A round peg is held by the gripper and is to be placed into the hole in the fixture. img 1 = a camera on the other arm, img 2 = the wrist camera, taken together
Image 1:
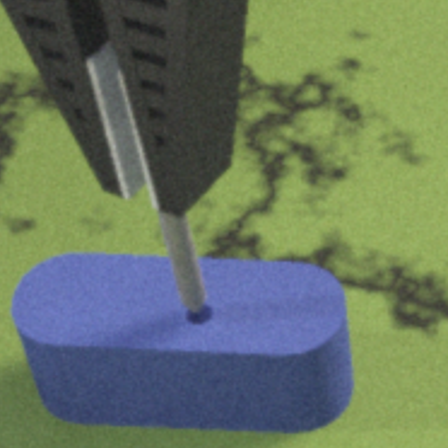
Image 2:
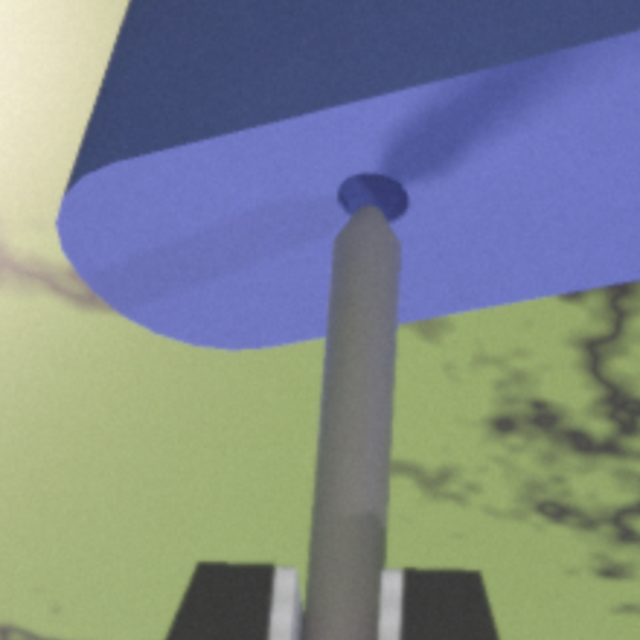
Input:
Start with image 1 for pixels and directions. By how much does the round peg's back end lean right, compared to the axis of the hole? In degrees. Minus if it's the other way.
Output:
-1
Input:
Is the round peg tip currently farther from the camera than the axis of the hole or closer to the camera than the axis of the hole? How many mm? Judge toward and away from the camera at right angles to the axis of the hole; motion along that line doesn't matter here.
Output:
closer, 0.4 mm
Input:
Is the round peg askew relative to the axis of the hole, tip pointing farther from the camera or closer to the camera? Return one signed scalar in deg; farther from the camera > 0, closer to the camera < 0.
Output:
-6
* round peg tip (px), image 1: [196, 308]
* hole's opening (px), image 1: [198, 313]
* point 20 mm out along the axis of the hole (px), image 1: [182, 236]
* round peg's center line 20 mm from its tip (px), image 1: [174, 223]
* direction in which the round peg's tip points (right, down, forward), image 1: [0.00, 0.70, 0.71]
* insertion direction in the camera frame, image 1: [-0.05, 0.63, 0.77]
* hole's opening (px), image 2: [373, 199]
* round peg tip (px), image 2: [369, 214]
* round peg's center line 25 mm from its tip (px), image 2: [347, 547]
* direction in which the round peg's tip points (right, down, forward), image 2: [0.03, -0.87, 0.50]
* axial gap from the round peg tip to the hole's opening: 1.8 mm
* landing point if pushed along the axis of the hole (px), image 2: [373, 194]
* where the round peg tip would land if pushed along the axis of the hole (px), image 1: [197, 315]
